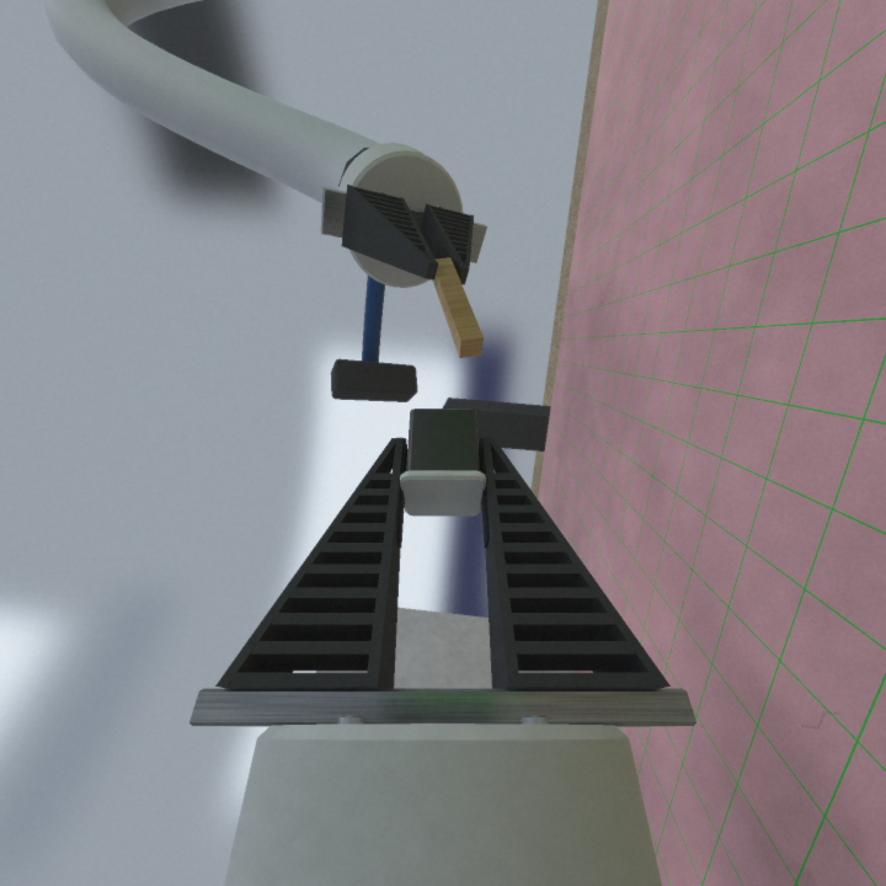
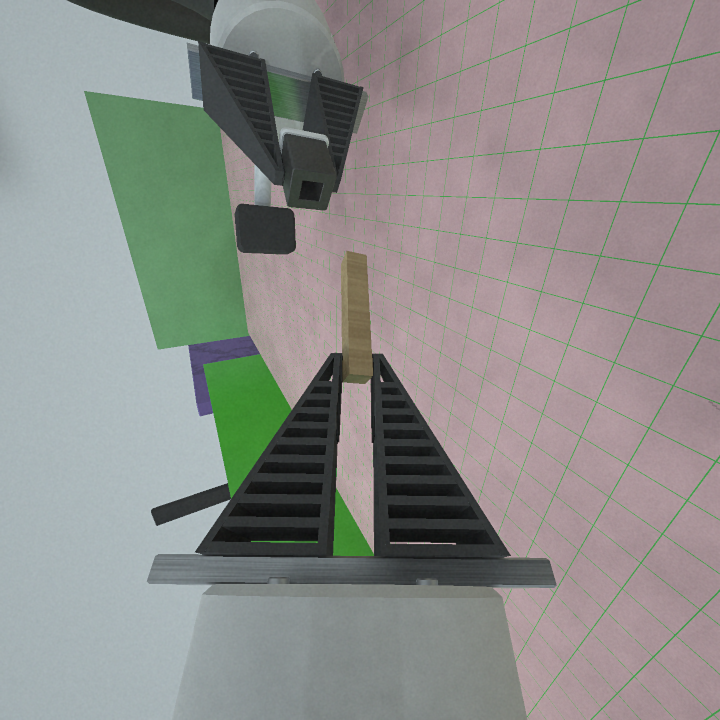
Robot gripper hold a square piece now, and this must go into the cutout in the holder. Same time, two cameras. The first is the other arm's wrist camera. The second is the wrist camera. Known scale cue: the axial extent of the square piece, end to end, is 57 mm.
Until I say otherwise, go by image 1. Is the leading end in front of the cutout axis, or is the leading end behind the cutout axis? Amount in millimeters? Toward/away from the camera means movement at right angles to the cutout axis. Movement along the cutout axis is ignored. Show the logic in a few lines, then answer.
Image 1: leading end at [471, 348], cutout at [442, 428]
Image 2: leading end at [353, 259], cutout at [311, 191]
Let g be the gap along the axis, d the offset away from image 1's camera, and s the offset to the right in image 1
s ≈ 11.3 mm
In image 1 it looks 31.9 mm out along the axis: 0.78 g - 0.62 d + 0.03 s = 31.9
In image 2 it looks 10.3 mm across the axis (right is positive): 0.47 d + 0.88 s = 10.3
Solving: g = 41.1 mm, d = 0.8 mm
Final answer: Behind, 0.8 mm
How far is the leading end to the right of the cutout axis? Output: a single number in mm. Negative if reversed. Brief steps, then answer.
Leading end at [471, 348], cutout at [442, 428]
Gap along the axis ≈ 40.8 mm
Pushed straight in, it lands at [476, 428]
Its miss has a component of 33.7 px to the right
Scale that way ≈ 3.0 px/mm
Offset = 33.7 / 3.0 = 11.2 mm
Final answer: 11.2
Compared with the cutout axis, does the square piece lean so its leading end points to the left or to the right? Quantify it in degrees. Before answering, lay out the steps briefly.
Leading end at [471, 348]
50 mm back along its center line: [444, 276]
If it were straight, that would be at [466, 278]
The difference has a component of 22.7 px to the left
At about 2.13 px/mm, that's 22.7 / 2.13 = 10.7 mm
Its tail end leans asin(10.7 / 50) = 12° that way, so its leading end points to the right
Final answer: Right, 12 degrees
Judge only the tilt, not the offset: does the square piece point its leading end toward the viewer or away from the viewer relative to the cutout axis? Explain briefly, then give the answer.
Leading end at [471, 348]
50 mm back along its center line: [444, 276]
If it were straight, that would be at [466, 278]
The difference has a component of 4.7 px toward the viewer
At about 1.99 px/mm, that's 4.7 / 1.99 = 2.4 mm
Its tail end leans asin(2.4 / 50) = 3° that way, so its leading end points away from the viewer
Final answer: Away
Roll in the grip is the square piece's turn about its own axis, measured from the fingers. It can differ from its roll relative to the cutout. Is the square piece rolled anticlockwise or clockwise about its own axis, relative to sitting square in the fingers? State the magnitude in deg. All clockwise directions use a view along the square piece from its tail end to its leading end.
Clockwise, 18 degrees
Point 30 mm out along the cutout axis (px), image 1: [442, 366]
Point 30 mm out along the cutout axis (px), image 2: [324, 239]
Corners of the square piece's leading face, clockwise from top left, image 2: [346, 250], [366, 254], [359, 268], [340, 264]
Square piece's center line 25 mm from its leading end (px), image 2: [355, 307]
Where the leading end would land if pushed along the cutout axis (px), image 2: [333, 194]
